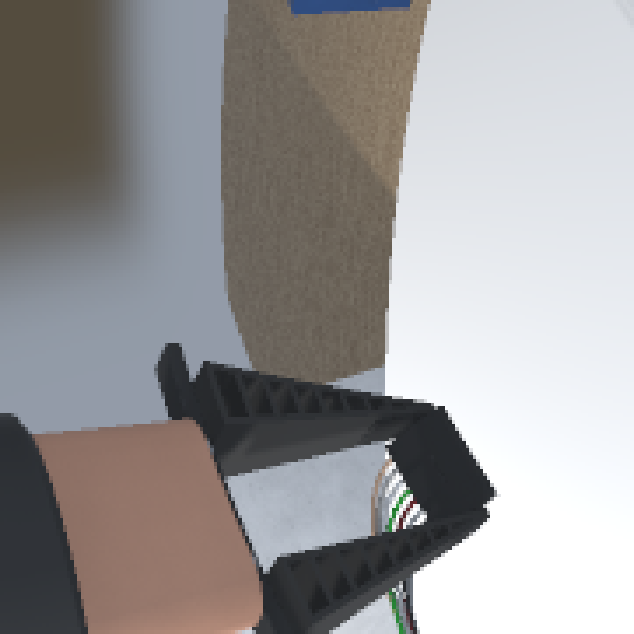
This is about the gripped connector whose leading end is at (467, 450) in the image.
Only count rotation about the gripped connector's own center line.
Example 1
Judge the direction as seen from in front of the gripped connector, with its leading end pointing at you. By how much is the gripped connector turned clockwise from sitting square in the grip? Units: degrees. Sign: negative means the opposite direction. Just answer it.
-9
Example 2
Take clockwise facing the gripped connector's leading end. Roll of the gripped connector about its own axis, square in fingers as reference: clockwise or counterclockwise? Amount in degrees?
Counterclockwise, 9°
